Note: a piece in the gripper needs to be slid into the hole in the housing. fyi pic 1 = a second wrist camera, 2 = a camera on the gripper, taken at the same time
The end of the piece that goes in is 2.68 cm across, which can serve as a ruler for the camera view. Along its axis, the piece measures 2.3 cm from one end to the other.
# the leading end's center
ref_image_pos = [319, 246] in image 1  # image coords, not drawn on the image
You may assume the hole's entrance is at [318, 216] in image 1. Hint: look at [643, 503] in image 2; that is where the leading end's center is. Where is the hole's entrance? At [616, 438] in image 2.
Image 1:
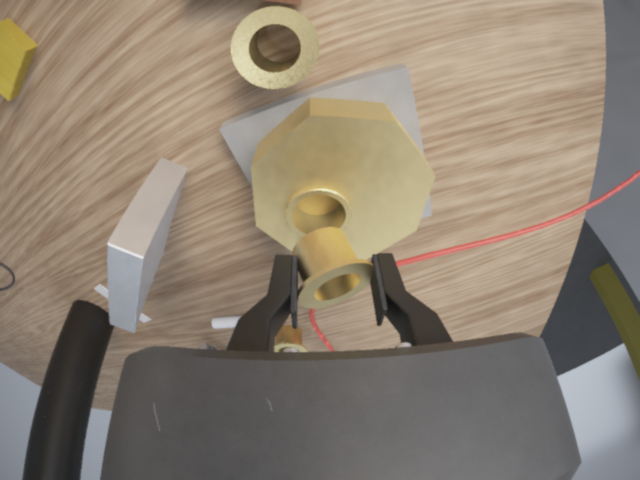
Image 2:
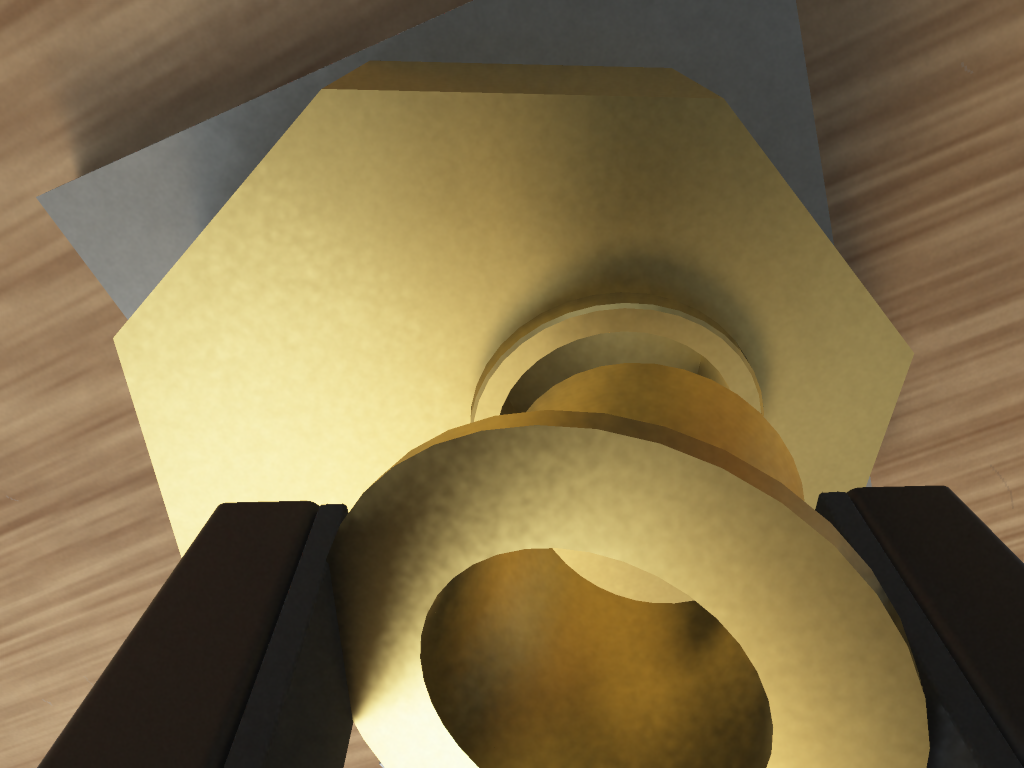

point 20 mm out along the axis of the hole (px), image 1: [320, 245]
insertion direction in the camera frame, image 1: [-0.03, -0.70, 0.71]
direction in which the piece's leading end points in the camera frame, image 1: [-0.35, -0.76, 0.54]
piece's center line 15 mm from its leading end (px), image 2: [609, 612]
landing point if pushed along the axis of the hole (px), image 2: [619, 405]
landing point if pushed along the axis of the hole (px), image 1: [318, 223]

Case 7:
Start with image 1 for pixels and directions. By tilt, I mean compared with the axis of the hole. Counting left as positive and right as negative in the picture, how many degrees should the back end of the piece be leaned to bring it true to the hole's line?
18°

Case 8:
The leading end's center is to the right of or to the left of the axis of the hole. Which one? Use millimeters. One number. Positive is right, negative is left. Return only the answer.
0

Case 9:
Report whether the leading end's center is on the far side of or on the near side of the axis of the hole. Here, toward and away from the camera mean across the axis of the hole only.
far side

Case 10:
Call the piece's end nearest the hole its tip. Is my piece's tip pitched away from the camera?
No.

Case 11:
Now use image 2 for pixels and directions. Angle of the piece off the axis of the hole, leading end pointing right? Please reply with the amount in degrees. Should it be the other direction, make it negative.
16

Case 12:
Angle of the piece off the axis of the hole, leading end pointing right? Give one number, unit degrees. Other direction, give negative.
16
